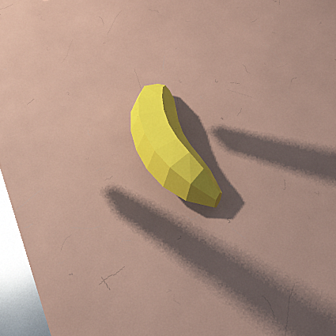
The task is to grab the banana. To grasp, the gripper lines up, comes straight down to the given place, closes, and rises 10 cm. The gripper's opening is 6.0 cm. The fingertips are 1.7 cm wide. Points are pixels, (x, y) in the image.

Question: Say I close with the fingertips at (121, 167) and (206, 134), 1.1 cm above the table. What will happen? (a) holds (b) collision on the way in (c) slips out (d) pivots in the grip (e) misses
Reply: a
